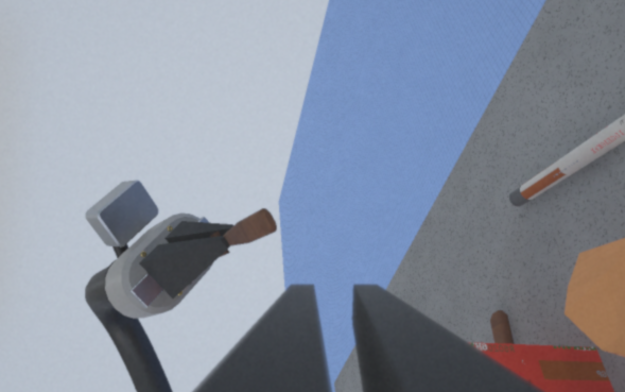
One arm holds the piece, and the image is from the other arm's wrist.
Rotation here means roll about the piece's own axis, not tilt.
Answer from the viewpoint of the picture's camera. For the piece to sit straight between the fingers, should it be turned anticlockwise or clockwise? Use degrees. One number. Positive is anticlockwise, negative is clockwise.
16
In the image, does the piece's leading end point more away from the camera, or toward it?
Toward
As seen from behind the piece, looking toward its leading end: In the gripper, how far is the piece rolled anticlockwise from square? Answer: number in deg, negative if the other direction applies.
16
